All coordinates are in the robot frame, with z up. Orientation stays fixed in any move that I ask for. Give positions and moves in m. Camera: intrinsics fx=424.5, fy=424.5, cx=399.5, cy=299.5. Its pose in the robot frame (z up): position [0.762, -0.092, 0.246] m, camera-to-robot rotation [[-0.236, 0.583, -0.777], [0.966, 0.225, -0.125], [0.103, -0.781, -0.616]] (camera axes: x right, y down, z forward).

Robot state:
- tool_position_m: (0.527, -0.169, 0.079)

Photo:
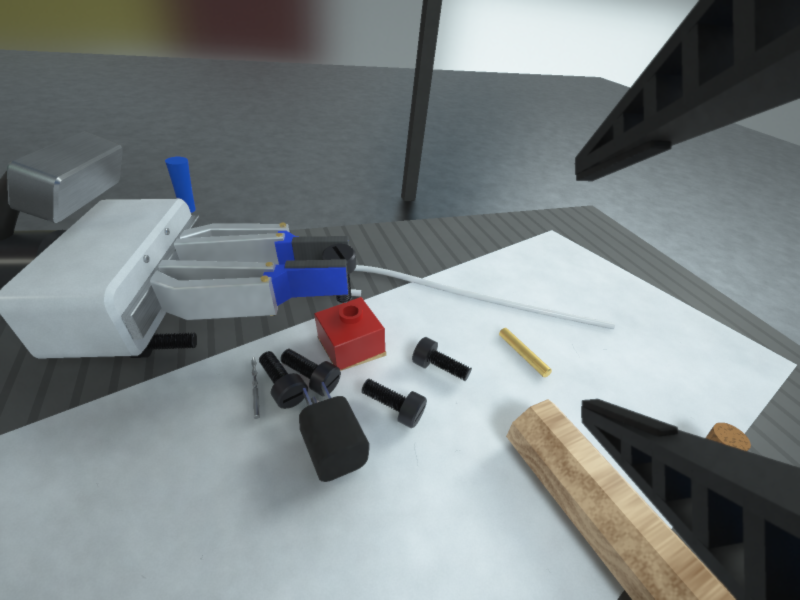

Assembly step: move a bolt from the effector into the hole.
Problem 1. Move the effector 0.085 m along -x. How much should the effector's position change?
(-0.085, 0.000, 0.000)

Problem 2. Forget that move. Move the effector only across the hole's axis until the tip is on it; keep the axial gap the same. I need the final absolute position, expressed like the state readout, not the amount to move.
(0.528, -0.164, 0.079)
